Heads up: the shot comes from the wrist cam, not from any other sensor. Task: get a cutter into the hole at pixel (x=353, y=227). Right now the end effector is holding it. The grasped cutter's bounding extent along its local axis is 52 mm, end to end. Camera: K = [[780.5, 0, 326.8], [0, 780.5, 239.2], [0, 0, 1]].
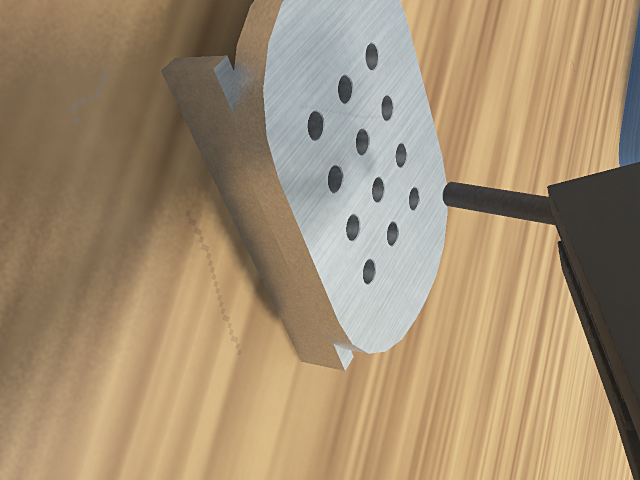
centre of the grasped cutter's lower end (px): (447, 193)
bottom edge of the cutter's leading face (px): (445, 205)
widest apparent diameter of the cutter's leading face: 25 px
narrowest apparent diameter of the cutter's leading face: 13 px
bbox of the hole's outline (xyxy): [346, 214, 360, 240]
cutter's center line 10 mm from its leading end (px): (512, 204)
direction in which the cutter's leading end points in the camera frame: [-0.76, -0.18, 0.63]
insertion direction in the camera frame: [-0.84, -0.09, 0.53]
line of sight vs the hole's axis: 60 degrees
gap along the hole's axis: 11.1 mm
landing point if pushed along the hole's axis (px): (378, 189)
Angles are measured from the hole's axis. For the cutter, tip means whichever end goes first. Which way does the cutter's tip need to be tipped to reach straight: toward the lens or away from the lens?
Toward the lens, by 7°.
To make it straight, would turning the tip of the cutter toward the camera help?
Yes
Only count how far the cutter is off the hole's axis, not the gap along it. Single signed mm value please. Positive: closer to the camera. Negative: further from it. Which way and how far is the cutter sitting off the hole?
-6.5
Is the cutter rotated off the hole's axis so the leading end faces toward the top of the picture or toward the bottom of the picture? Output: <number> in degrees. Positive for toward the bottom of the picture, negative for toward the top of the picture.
-5
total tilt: 9 degrees
